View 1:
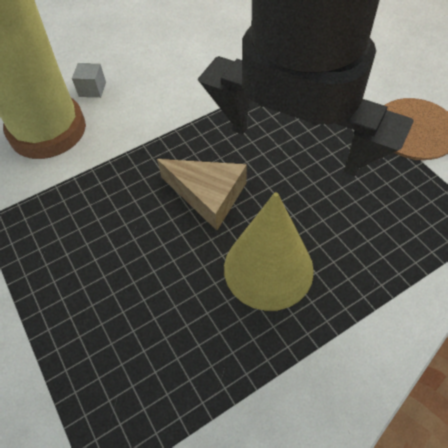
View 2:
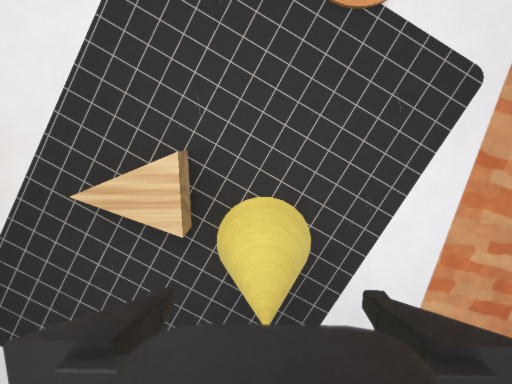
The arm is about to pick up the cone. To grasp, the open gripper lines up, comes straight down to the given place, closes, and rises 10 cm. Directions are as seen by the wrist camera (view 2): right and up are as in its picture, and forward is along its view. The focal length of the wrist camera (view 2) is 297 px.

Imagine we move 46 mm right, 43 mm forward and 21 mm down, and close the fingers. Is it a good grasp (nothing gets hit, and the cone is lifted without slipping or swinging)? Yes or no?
No

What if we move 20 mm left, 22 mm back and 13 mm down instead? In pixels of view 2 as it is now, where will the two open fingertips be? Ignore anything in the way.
(96, 358) and (324, 362)

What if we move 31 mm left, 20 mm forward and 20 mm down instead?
(121, 323) and (281, 326)

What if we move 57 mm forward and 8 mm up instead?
(200, 250) and (328, 251)

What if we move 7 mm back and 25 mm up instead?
(169, 237) and (368, 239)

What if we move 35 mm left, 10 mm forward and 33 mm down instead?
(102, 362) and (275, 365)

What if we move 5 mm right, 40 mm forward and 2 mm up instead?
(203, 266) and (344, 268)

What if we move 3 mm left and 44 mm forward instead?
(191, 269) and (328, 270)
